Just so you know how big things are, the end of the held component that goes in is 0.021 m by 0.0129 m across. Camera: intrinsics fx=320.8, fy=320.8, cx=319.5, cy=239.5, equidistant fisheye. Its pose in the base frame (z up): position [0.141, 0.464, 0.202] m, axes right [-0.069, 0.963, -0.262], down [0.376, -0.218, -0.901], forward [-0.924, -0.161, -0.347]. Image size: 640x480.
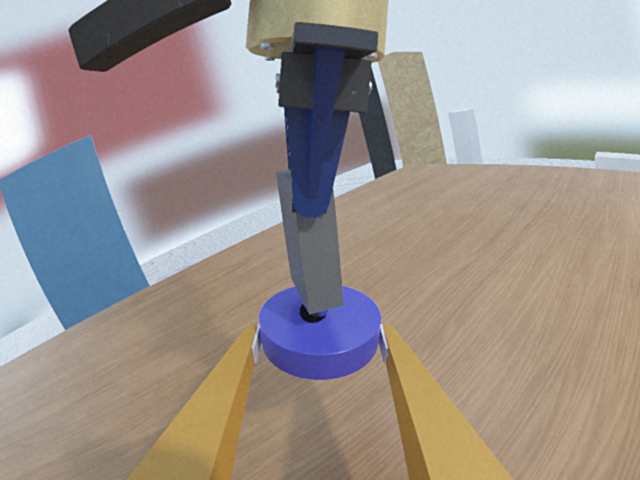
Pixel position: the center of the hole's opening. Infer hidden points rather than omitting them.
x=313, y=310
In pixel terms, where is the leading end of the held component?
x=316, y=307
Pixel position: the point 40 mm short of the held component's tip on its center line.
x=307, y=232
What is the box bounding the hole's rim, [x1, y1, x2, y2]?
[299, 298, 326, 323]
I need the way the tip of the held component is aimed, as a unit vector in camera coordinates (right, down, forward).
[0.10, 0.94, 0.34]
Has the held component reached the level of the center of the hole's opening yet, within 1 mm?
Yes
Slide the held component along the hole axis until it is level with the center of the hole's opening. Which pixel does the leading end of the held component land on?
x=317, y=309
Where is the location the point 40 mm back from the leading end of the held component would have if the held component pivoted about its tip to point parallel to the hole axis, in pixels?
x=316, y=233
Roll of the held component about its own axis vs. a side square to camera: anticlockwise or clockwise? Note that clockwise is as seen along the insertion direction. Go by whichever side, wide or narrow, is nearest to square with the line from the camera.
Anticlockwise
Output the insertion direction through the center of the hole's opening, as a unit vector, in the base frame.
[0.00, -0.26, -0.96]
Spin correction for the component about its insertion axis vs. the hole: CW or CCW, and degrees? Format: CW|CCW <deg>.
CW 17
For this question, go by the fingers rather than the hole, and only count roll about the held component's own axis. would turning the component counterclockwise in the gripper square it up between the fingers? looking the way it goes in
no
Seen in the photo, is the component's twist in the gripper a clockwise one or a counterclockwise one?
It's a counterclockwise twist.
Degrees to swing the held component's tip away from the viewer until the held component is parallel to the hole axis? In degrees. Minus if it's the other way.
3
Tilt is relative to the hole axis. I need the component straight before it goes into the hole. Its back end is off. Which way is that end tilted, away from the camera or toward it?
Away from the camera.
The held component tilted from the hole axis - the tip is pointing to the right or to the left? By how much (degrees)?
Right, 6 degrees
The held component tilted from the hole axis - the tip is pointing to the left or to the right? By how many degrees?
Right, 6 degrees
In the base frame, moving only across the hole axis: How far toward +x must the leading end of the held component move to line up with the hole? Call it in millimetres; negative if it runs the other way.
1.2
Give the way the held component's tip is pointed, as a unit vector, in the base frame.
[0.03, -0.16, -0.99]
